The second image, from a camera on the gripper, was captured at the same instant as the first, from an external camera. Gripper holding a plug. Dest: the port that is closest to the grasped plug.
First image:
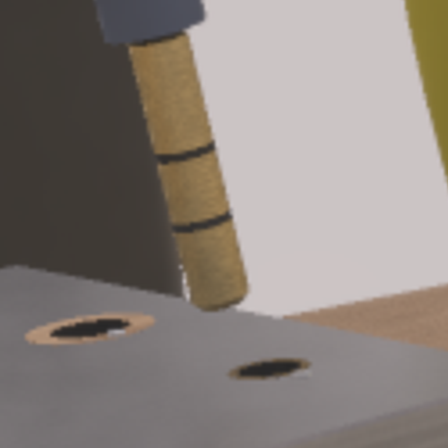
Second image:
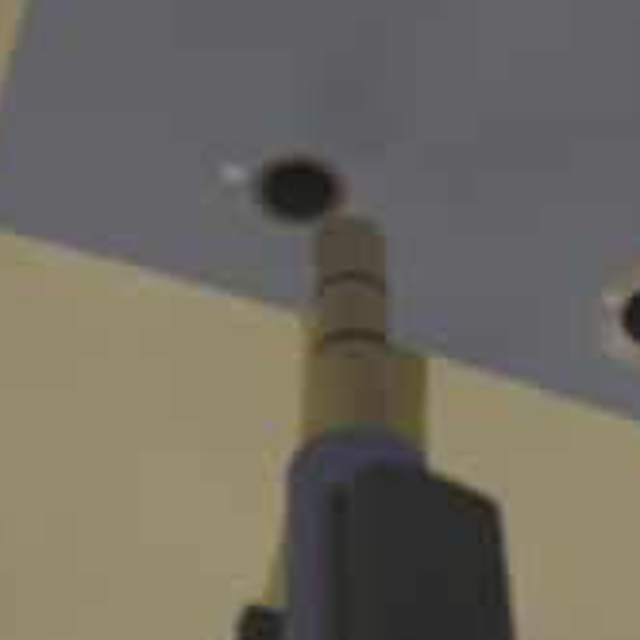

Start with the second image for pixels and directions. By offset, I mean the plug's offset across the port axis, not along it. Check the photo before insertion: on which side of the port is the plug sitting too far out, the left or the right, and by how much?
The right, 5 mm
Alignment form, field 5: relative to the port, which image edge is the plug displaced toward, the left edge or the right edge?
Right edge
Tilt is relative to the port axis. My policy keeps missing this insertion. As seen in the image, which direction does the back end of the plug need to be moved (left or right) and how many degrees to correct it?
Left, 3.0 degrees
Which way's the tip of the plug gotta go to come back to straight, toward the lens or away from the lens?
Toward
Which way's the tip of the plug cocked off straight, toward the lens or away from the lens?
Away
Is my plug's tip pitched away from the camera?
Yes.
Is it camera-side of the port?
Yes.
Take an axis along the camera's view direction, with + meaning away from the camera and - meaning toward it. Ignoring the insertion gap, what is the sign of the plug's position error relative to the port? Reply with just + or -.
-
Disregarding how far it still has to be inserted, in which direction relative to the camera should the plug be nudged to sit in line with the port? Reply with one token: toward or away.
away
